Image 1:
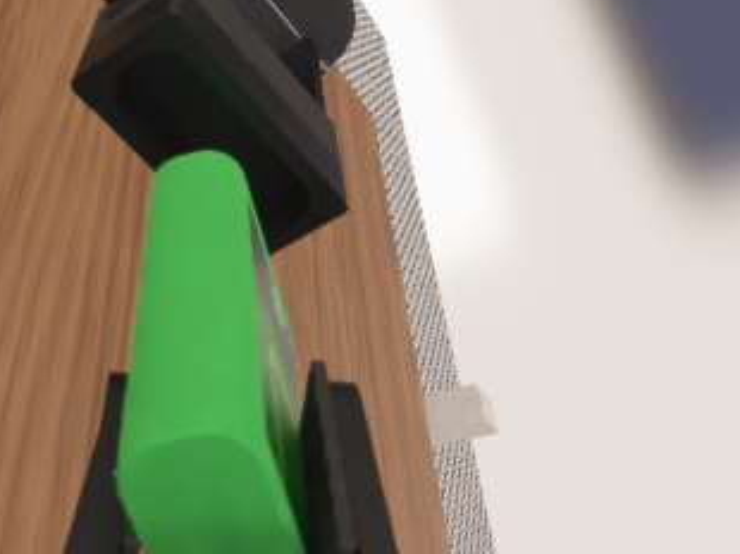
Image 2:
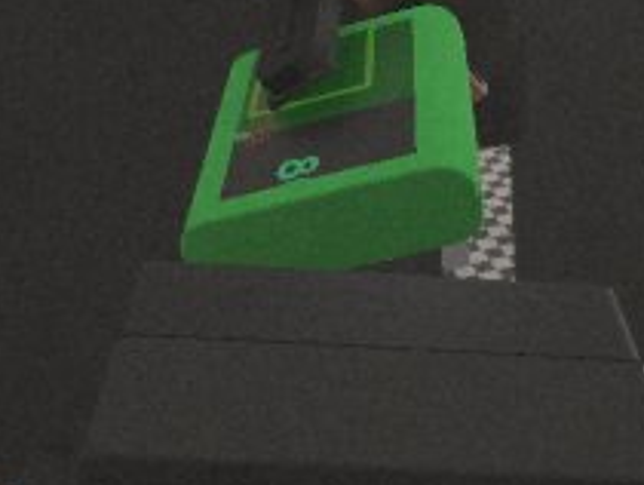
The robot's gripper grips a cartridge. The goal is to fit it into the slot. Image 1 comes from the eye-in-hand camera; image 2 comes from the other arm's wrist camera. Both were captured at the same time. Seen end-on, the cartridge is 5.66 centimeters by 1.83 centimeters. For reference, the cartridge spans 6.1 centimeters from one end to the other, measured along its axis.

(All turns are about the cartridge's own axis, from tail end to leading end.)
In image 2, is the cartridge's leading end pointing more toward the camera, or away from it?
toward
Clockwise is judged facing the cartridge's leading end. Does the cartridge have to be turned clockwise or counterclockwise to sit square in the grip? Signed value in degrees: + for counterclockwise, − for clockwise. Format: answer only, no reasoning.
21
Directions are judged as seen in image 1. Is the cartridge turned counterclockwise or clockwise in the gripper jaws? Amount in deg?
counterclockwise, 21 degrees
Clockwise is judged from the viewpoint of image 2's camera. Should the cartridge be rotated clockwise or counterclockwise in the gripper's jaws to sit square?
counterclockwise
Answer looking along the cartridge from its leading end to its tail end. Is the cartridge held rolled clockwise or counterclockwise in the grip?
clockwise
